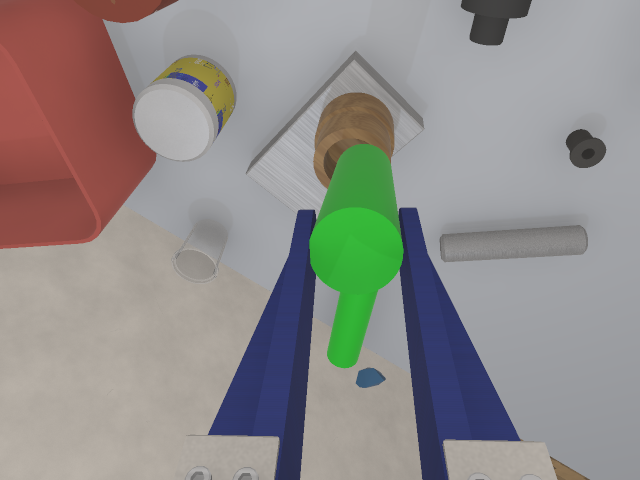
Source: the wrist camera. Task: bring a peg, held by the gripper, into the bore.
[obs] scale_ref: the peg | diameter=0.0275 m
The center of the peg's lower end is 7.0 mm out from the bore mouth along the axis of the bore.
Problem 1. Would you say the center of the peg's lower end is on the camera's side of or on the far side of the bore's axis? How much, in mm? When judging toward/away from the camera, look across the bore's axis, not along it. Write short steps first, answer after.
Tip at (363, 171), bore at (351, 164)
Gap along the axis ≈ 7.0 mm
Pushed straight in, it lands at (364, 164)
Its miss has a component of 0.8 px towards the camera
Scale that way ≈ 1.75 px/mm
Offset = 0.8 / 1.75 = 0.5 mm
=> 0.5 mm to the camera's side

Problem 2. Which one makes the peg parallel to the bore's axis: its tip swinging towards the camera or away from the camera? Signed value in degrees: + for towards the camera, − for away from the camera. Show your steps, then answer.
If it were straight, the peg would be seen about 30° from end-on
It's seen about 13° from end-on
Its back end leans 30 - 13 = 17° towards the camera, so its tip points away from the camera
=> 17

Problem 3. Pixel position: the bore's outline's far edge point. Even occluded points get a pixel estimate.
(349, 188)

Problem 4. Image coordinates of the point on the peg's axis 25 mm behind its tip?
(362, 184)

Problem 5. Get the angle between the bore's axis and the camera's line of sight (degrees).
29

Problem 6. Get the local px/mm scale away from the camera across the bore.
1.7

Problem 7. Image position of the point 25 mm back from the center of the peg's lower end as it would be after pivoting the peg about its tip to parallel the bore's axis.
(361, 199)
